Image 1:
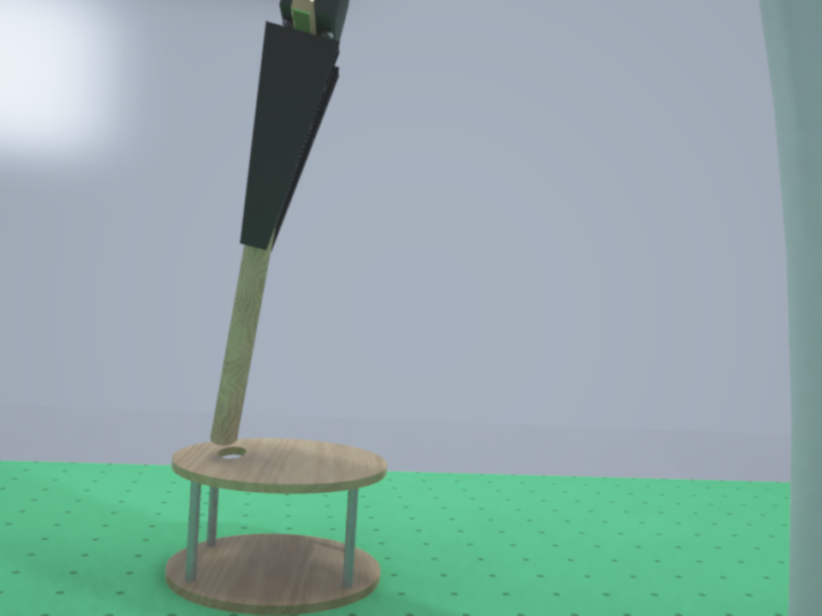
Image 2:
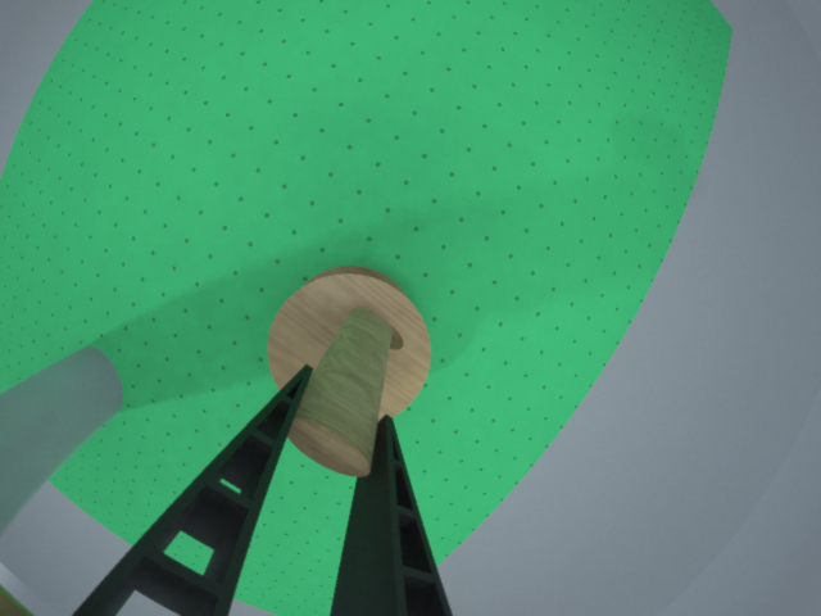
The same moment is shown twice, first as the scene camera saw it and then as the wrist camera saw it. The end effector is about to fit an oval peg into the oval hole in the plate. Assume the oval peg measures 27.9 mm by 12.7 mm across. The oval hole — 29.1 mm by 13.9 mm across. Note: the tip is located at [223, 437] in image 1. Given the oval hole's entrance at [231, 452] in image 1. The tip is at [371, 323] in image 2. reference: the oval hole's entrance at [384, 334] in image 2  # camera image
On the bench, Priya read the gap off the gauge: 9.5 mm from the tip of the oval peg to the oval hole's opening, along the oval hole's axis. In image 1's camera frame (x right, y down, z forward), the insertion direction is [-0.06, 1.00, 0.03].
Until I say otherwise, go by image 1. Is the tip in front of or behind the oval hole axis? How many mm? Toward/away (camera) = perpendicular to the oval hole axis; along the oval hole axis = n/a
in front, 11.4 mm
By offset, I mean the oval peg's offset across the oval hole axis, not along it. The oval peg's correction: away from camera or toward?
Away from the camera.
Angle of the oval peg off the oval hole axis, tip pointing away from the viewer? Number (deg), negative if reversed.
5.5
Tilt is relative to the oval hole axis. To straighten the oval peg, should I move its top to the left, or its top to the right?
Top to the left
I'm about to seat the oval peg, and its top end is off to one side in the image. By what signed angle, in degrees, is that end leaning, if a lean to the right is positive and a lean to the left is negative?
6.5°
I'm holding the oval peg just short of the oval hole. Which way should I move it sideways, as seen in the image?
Right.
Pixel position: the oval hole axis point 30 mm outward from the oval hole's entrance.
[235, 392]
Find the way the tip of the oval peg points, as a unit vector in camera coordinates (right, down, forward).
[-0.19, 0.98, 0.10]
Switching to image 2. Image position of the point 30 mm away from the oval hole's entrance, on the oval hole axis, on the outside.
[387, 349]
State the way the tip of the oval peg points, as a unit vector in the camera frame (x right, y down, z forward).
[0.01, -0.24, 0.97]
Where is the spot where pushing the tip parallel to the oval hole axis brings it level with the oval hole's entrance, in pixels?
[371, 319]
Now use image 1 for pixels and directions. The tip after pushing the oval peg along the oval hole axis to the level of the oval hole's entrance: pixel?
[222, 456]
